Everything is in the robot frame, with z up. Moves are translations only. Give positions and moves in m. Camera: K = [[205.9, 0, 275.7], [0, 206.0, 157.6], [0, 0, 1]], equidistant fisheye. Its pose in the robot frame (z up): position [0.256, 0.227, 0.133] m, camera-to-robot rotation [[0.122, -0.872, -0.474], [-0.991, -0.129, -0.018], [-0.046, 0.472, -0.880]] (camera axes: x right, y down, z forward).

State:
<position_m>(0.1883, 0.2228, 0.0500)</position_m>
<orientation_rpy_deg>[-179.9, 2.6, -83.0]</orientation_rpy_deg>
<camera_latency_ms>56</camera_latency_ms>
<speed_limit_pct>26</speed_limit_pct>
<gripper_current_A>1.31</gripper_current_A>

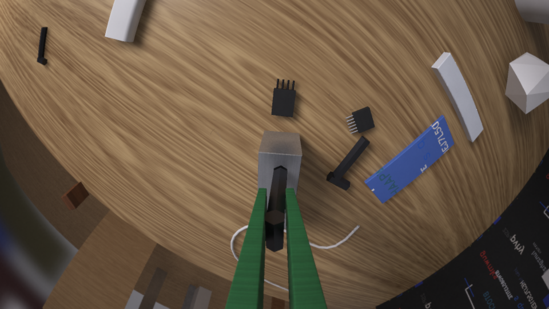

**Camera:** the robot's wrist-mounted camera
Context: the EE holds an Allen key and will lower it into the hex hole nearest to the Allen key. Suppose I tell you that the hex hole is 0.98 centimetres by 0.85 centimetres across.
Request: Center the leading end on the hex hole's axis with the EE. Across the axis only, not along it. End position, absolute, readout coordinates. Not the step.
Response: (0.1883, 0.2228, 0.0500)
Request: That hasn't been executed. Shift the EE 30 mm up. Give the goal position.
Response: (0.1883, 0.2228, 0.0800)
